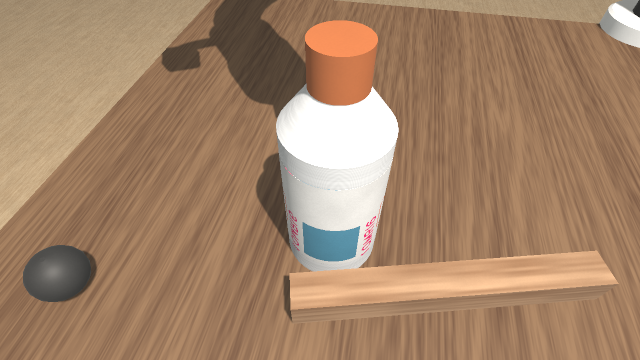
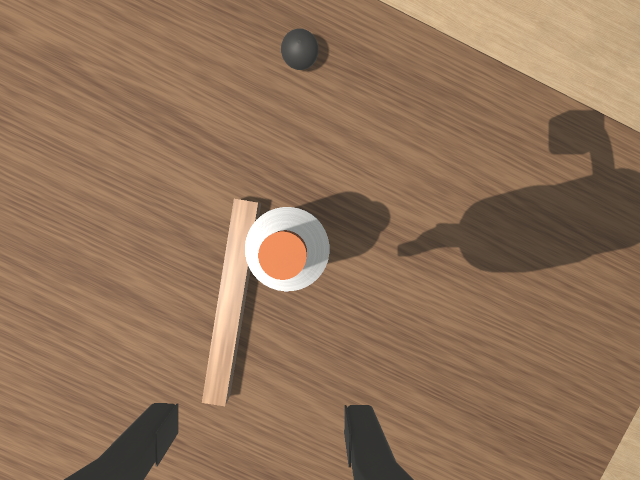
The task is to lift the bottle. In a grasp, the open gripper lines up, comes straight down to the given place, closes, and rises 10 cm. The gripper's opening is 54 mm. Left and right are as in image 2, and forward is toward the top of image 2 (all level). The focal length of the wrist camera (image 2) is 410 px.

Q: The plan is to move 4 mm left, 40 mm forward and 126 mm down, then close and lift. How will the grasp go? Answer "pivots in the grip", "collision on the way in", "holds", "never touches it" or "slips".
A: holds

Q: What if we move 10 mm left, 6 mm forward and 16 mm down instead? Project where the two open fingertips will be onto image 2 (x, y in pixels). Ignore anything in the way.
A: (166, 378) and (315, 380)

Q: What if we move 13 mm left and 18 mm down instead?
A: (159, 393) and (306, 395)

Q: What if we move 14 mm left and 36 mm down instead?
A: (172, 374) and (303, 375)
